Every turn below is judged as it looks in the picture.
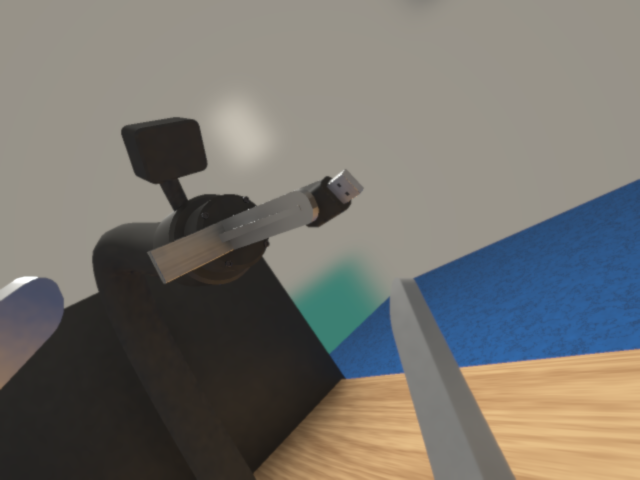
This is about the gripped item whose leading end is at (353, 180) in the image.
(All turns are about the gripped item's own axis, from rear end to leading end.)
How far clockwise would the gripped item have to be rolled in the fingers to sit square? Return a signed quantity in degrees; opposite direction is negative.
+20
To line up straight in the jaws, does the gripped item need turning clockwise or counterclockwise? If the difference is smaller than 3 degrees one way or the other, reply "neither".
Clockwise
